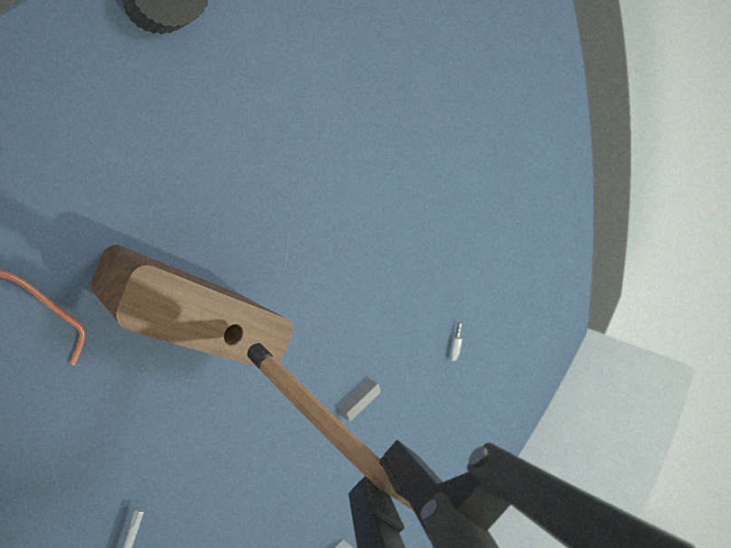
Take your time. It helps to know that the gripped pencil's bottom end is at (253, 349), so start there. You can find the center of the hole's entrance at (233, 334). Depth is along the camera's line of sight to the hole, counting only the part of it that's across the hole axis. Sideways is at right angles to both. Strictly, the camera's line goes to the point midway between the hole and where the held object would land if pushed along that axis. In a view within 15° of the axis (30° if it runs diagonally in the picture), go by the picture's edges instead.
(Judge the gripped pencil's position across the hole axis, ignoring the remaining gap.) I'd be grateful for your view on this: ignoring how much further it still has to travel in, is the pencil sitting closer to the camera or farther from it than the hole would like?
farther
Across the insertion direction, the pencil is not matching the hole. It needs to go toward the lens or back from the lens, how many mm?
Toward the lens, 1.1 mm.
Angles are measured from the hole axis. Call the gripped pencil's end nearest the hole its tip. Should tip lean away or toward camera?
away
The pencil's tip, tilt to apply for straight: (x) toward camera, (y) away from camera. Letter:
y
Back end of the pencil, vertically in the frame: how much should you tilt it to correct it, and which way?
10°, up
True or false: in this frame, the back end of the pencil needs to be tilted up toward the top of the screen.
True
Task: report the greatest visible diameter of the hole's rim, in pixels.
21
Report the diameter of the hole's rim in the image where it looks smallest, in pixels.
17
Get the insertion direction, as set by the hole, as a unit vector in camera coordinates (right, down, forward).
[-0.65, -0.29, 0.70]
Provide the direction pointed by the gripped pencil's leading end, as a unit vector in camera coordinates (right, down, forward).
[-0.66, -0.54, 0.52]
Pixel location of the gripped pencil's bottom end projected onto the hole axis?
(251, 347)
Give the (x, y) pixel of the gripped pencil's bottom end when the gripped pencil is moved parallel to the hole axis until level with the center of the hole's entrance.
(235, 336)
